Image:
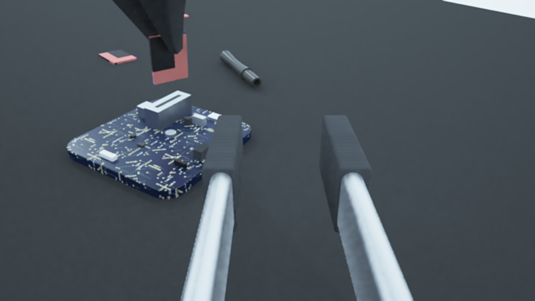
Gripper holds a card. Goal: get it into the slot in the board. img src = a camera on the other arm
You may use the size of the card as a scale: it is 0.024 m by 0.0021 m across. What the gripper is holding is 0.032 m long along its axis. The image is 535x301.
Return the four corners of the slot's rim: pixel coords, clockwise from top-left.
(153, 106), (178, 94), (182, 95), (157, 108)
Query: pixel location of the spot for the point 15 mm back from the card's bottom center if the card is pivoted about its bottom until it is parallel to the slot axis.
(169, 58)
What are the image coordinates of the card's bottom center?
(171, 80)
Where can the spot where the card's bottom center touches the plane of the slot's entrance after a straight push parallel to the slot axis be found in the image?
(172, 100)
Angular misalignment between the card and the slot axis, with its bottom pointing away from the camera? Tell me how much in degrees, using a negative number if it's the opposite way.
6
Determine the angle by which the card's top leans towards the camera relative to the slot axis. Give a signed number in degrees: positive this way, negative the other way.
6
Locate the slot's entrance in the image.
(168, 100)
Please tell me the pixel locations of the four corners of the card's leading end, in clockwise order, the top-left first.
(153, 83), (186, 76), (188, 77), (154, 85)
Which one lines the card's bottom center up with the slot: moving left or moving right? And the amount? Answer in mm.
2.8 mm left
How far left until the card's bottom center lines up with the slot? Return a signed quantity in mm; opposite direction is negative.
2.8
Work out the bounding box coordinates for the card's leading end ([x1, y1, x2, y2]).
[153, 76, 188, 85]
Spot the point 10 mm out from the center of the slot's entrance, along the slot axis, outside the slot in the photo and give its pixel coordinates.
(167, 87)
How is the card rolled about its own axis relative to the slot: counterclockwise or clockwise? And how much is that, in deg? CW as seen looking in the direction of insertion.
26° clockwise
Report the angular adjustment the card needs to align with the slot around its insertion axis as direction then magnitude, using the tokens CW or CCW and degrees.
CCW 26
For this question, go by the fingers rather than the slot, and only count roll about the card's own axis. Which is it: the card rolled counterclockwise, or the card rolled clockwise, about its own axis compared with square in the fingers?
Clockwise
